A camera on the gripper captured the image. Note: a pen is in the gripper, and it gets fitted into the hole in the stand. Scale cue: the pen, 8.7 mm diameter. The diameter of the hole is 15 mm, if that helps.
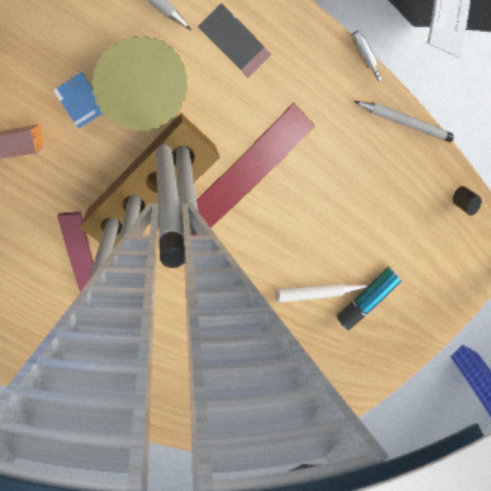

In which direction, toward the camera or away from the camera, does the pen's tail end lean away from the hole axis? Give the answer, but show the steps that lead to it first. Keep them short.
If it were straight, the pen would be seen about 17° from end-on
It's seen about 19° from end-on
Its tail end leans 19 - 17 = 2° away from the camera, so its leading end points toward the camera
=> away

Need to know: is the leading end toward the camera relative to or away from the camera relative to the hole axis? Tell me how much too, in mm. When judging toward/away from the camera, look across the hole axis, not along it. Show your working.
Leading end at (163, 142), hole at (157, 182)
Gap along the axis ≈ 7.2 mm
Pushed straight in, it lands at (163, 139)
Its miss has a component of 43.2 px toward the camera
Scale that way ≈ 1.5 px/mm
Offset = 43.2 / 1.5 = 28.8 mm
=> toward, 28.8 mm

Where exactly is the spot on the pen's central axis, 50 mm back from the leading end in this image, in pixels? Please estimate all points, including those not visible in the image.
(166, 178)

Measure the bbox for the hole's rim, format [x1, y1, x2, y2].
[145, 171, 169, 192]

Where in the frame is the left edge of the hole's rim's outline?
(145, 181)
